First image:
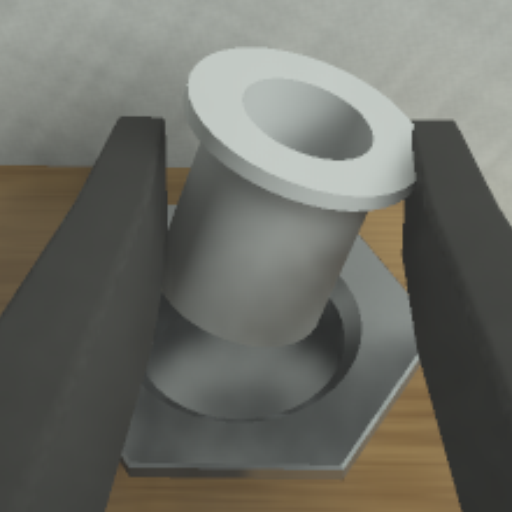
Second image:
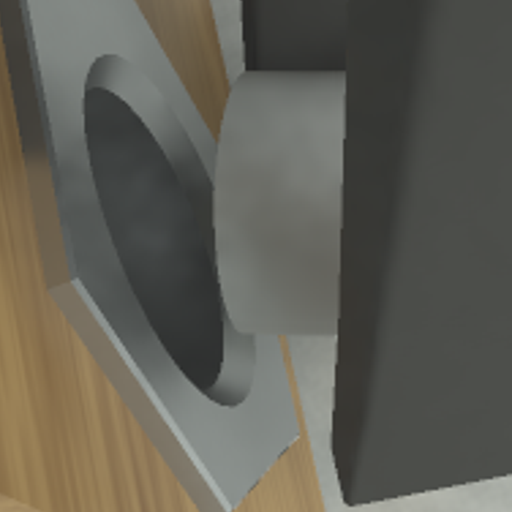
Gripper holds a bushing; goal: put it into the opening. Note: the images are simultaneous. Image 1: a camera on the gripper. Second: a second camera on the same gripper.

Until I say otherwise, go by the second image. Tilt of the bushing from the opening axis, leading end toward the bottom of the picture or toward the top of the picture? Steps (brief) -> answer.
Leading end at (248, 203)
10 mm back along its center line: (373, 205)
If it were straight, that would be at (364, 159)
The difference has a component of 46.4 px toward the bottom of the picture
At about 12.94 px/mm, that's 46.4 / 12.94 = 3.6 mm
Its back end leans asin(3.6 / 10) = 21° that way, so its leading end points toward the top of the picture
=> Up
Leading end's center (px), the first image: (238, 287)
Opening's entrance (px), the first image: (240, 325)
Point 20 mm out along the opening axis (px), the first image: (238, 209)
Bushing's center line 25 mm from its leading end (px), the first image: (308, 118)
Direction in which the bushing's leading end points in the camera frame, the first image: [-0.31, 0.77, 0.55]
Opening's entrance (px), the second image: (175, 230)
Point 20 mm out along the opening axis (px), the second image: (407, 142)
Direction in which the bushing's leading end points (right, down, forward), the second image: [-0.98, -0.04, 0.22]
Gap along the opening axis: 6.3 mm
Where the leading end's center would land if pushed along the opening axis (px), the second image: (177, 230)
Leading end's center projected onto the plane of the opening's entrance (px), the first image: (239, 322)
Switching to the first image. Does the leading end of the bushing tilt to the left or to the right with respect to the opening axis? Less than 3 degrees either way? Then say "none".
Left
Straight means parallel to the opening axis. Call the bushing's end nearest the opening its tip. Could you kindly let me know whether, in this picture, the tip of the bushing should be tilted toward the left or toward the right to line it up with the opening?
The tip should be tilted toward the right.
